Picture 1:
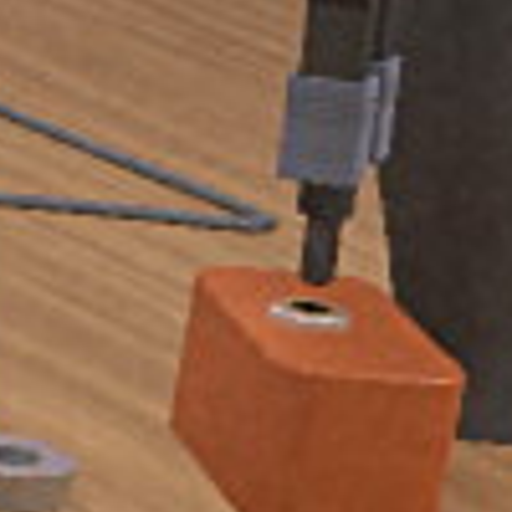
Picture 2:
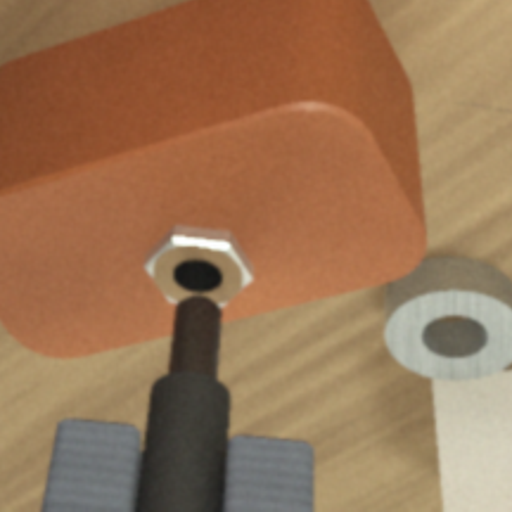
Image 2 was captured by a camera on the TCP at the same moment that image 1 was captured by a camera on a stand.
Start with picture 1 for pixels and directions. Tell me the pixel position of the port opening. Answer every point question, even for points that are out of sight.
x=310, y=307
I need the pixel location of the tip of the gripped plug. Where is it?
x=316, y=282
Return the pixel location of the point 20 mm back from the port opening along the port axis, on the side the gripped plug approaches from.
x=334, y=181
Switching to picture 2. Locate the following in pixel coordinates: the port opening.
x=197, y=276
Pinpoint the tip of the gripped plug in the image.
x=199, y=305
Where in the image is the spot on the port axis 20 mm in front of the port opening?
x=180, y=434
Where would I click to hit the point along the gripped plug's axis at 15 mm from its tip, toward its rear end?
x=187, y=431
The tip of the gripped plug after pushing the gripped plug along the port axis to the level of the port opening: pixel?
x=202, y=275
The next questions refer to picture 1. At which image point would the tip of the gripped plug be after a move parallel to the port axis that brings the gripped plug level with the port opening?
x=311, y=308
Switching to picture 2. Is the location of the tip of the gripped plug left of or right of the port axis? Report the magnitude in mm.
1 mm right
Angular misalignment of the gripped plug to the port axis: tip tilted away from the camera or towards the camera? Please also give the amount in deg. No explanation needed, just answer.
3° towards
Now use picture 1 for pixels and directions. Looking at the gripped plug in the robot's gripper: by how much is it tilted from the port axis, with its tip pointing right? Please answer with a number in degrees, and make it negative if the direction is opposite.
3
